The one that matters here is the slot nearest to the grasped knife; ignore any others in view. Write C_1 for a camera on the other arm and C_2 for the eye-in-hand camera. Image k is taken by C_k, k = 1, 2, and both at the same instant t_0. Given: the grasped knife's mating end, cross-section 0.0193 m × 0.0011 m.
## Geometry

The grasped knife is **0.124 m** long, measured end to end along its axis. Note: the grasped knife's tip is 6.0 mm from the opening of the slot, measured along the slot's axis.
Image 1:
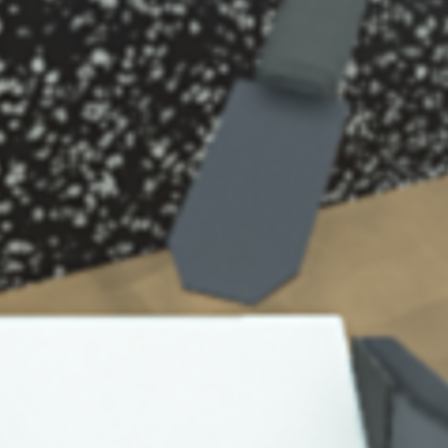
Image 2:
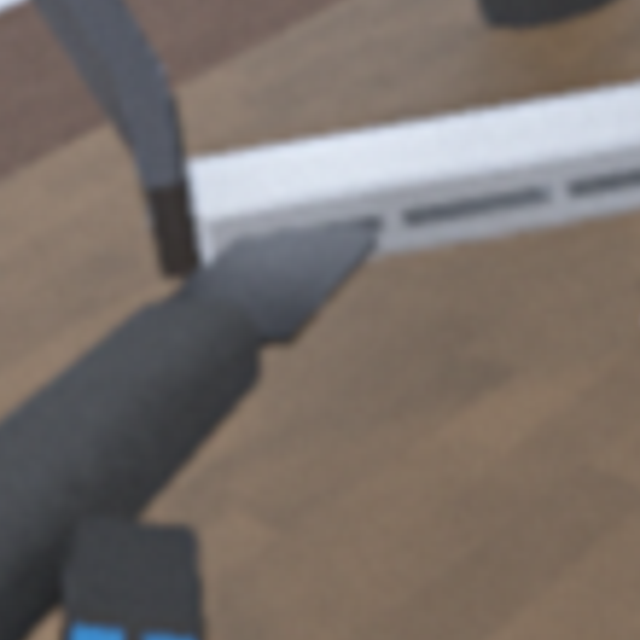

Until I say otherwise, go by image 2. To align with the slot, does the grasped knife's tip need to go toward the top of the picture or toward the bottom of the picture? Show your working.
Tip at [318, 228], slot at [310, 235]
Gap along the axis ≈ 6.0 mm
Pushed straight in, it lands at [313, 218]
Its miss has a component of 16.8 px toward the top of the picture
Scale that way ≈ 7.37 px/mm
Offset = 16.8 / 7.37 = 2.3 mm
Answer: down
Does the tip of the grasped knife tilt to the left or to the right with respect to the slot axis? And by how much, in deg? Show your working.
Tip at [318, 228]
50 mm back along its center line: [196, 347]
If it were straight, that would be at [371, 335]
The difference has a component of 170.7 px to the left
At about 9.84 px/mm, that's 170.7 / 9.84 = 17.3 mm
Its back end leans asin(17.3 / 50) = 20° that way, so its tip points to the right
Answer: right, 20°
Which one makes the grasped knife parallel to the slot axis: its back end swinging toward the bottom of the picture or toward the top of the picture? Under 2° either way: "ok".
up
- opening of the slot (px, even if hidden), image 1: [226, 340]
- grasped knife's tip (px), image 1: [218, 297]
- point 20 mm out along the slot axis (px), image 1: [213, 238]
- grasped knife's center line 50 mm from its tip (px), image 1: [294, 88]
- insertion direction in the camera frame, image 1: [0.00, 0.69, -0.72]
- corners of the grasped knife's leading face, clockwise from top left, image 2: [281, 228], [356, 224], [356, 228], [281, 232]
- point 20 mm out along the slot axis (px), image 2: [326, 271]
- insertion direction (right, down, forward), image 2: [0.12, -0.15, 0.98]
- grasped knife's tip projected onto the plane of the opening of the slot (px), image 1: [222, 329]
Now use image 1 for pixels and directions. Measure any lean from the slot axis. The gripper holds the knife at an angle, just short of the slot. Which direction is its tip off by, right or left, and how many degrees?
Left, 20 degrees
